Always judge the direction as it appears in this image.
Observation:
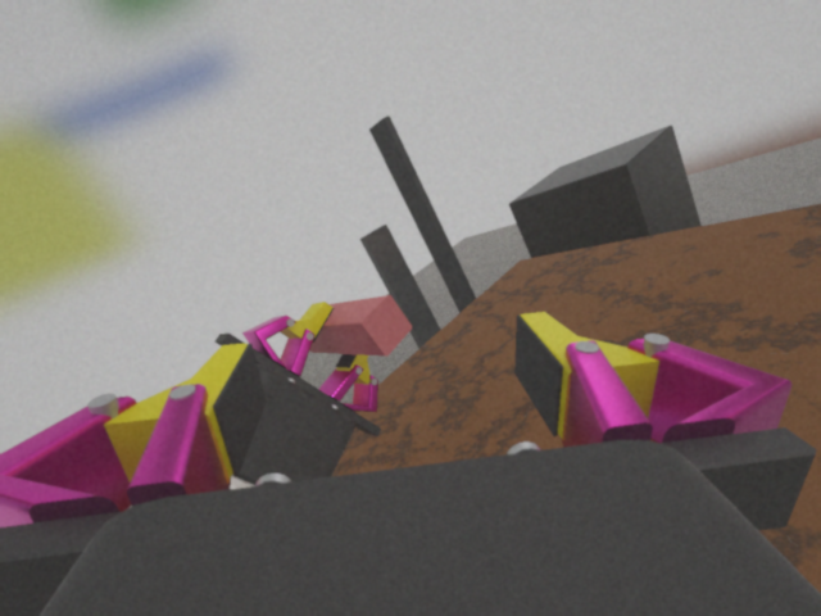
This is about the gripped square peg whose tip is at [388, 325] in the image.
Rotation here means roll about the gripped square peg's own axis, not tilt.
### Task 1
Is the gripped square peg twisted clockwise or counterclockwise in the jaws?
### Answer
clockwise
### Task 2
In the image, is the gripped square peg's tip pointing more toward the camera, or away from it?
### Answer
toward
